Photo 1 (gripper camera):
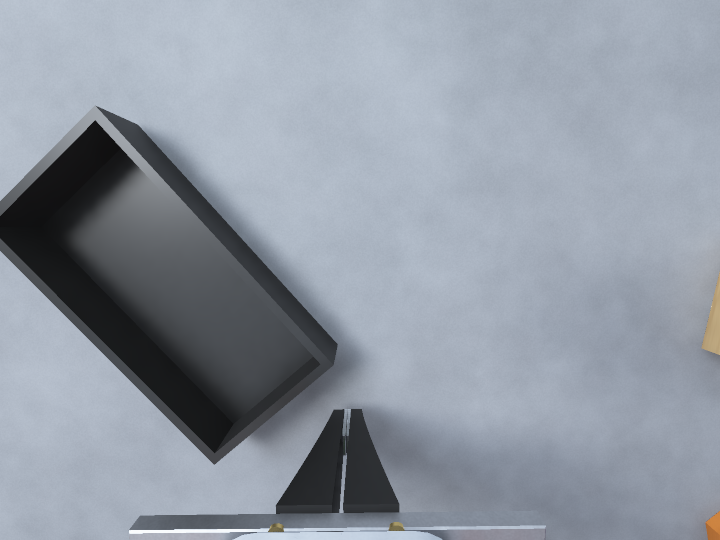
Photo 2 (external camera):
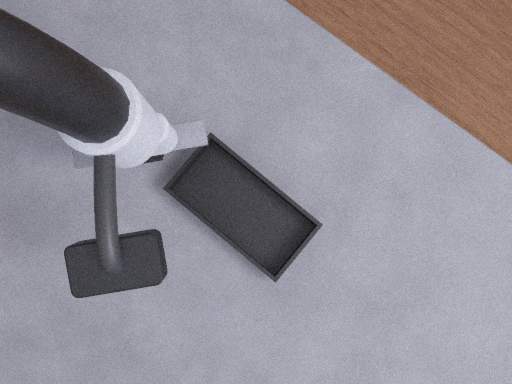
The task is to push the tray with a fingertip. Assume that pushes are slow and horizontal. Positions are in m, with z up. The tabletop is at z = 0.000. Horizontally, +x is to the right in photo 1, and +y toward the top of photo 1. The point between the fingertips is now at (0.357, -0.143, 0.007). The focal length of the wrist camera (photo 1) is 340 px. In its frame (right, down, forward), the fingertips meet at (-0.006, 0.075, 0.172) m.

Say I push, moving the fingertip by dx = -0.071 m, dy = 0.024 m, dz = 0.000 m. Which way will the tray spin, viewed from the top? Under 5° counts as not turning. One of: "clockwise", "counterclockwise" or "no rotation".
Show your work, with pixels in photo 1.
The push goes from (348, 417) to (205, 372).
In photo 1, it goes mostly left.
The center of mass is at (180, 289).
The push's line passes below the center of mass.
Pushing left, below the center of mass, turns it clockwise.
Answer: clockwise
